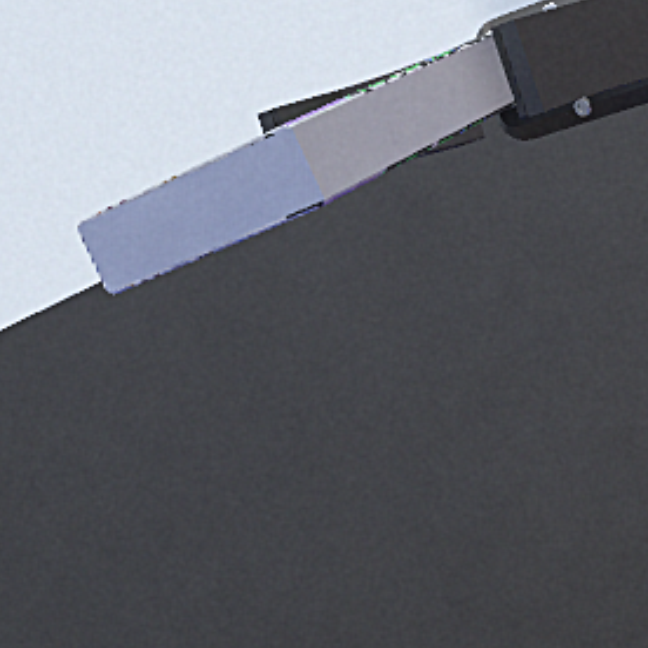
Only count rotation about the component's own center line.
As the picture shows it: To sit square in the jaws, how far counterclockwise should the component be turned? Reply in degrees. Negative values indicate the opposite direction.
-4
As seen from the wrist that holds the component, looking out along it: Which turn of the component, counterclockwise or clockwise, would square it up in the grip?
Counterclockwise
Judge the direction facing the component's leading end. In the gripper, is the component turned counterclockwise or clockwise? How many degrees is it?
Counterclockwise, 4°
